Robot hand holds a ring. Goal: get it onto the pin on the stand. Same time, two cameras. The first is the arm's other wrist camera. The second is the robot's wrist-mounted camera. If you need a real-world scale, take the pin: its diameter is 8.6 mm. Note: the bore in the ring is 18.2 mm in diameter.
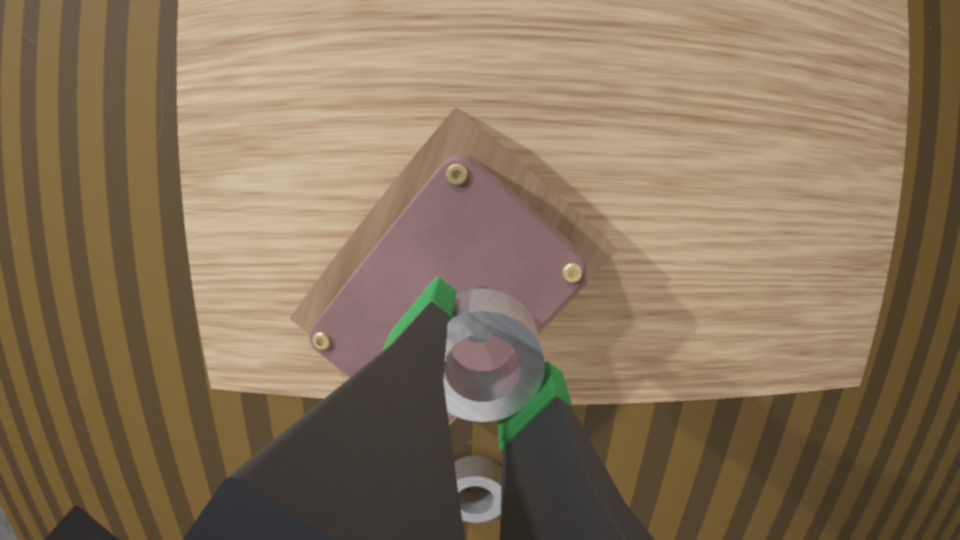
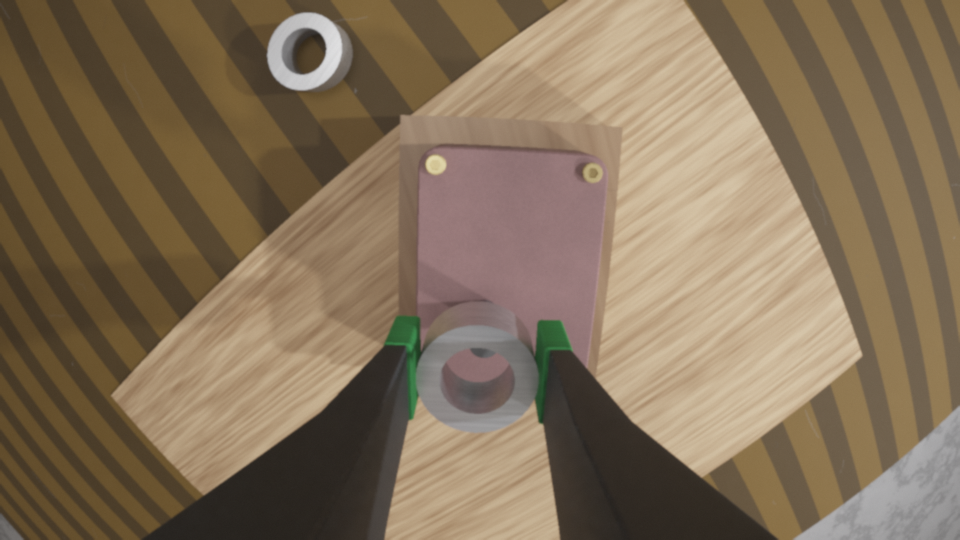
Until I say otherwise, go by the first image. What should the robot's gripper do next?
It's lined up and straight, so slide it straight on.

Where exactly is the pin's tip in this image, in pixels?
(478, 328)

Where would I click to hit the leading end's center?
(482, 340)

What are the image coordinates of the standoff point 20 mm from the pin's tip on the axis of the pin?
(477, 360)

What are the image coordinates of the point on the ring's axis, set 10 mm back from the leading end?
(482, 357)

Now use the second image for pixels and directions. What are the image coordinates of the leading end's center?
(478, 352)

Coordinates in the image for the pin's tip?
(484, 344)

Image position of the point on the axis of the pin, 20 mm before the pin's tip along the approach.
(484, 377)

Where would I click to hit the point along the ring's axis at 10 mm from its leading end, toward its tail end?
(477, 369)

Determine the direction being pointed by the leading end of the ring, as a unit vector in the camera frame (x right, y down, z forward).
[0.01, -0.28, 0.96]

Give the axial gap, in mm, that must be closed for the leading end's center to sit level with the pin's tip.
5.8 mm

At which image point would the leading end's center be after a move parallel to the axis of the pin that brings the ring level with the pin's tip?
(478, 343)

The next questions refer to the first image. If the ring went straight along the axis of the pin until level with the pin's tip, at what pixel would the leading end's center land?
(482, 332)

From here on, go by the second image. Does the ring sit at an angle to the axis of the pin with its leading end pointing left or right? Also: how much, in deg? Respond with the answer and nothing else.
0 degrees
